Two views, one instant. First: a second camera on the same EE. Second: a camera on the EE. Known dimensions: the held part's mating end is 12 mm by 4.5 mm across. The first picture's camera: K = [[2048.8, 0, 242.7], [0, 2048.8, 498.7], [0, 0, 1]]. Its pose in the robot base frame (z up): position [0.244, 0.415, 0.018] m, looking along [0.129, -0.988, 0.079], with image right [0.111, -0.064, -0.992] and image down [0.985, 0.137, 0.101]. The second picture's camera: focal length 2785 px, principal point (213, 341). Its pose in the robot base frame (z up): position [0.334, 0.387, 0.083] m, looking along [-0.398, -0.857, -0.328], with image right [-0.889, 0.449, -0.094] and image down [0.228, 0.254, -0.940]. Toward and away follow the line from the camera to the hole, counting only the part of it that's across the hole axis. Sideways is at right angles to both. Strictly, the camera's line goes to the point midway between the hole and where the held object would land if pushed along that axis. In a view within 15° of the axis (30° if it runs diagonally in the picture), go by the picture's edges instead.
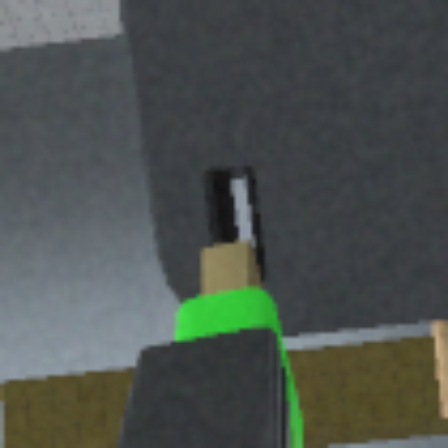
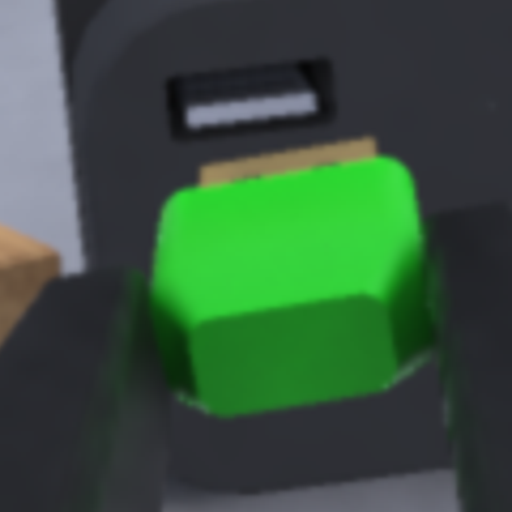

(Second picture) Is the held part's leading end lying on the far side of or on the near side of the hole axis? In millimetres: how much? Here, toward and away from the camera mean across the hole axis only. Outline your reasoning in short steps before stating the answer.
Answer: The second picture: leading end at (292, 182), hole at (251, 100)
The first picture: leading end at (240, 298), hole at (235, 227)
Let g be the gap along the axis, d the offset away from the second picture's camera, and s the offset to the right in the second picture
s ≈ -0.3 mm
In the second picture it looks 6.2 mm out along the axis: 0.27 g + 0.96 d = 6.2
In the first picture it looks 6.5 mm out along the axis: 0.34 g - 0.54 d - 0.77 s = 6.5
Solving: g = 19.8 mm, d = 0.9 mm
Answer: Far side, 0.9 mm

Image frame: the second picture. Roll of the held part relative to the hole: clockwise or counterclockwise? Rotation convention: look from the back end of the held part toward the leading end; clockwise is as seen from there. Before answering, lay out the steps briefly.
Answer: Across its leading end, its midline runs from (206, 197) to (379, 168)
Matched to the hole, that would run from (205, 190) to (380, 175)
So it's rolled about 5° counterclockwise
Answer: Counterclockwise

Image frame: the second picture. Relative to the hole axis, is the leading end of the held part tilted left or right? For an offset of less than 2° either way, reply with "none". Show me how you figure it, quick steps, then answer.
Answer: Leading end at (292, 182)
30 mm back along its center line: (292, 327)
If it were straight, that would be at (368, 318)
The difference has a component of 70.2 px left
At about 17.21 px/mm, that's 70.2 / 17.21 = 4.1 mm
Its back end leans asin(4.1 / 30) = 8° that way, so its leading end points right
Answer: Right
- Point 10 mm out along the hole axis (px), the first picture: (232, 262)
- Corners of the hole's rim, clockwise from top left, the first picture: (201, 170), (252, 164), (268, 282), (218, 288)
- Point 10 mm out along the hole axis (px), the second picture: (270, 133)
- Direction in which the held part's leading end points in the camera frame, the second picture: [0.03, -0.34, 0.94]
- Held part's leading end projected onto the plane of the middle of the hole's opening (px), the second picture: (254, 113)
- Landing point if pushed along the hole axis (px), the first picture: (245, 225)

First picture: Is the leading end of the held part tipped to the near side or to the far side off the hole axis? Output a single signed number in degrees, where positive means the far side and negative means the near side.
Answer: -8

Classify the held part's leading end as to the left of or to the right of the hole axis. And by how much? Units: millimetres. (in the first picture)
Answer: Right, 1.0 mm
